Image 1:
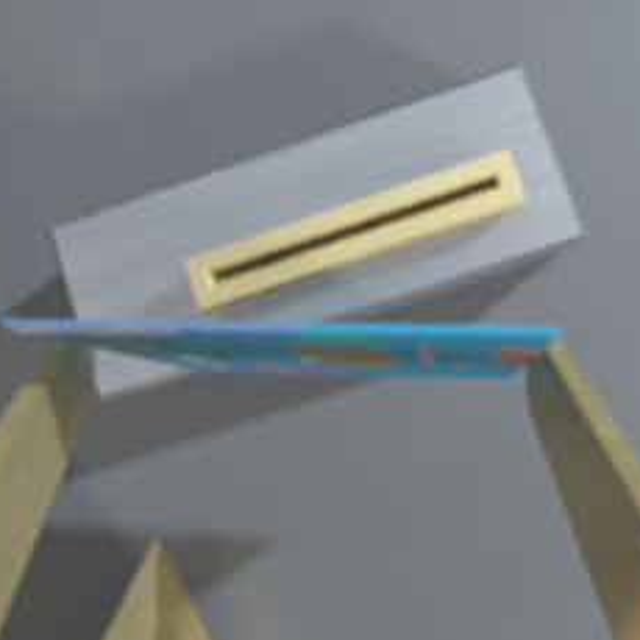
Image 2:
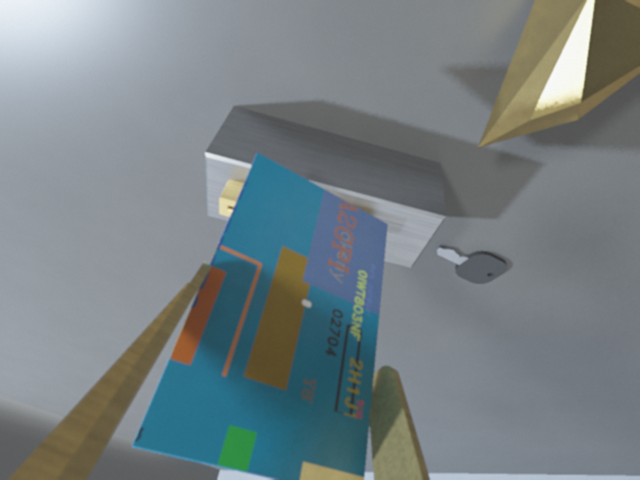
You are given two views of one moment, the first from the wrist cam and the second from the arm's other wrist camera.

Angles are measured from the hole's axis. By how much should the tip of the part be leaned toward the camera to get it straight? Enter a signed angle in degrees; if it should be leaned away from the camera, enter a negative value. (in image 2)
-6°

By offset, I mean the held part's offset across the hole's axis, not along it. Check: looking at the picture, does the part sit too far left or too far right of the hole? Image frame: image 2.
Too far right

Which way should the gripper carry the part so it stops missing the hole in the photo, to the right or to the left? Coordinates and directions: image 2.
It should carry it to the left.

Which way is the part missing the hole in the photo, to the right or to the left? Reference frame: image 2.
It's missing it to the right.

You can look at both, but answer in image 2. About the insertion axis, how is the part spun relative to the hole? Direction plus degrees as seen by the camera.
CW 19°

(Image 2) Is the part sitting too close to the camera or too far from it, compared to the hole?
Too close

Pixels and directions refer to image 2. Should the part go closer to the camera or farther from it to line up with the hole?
Farther
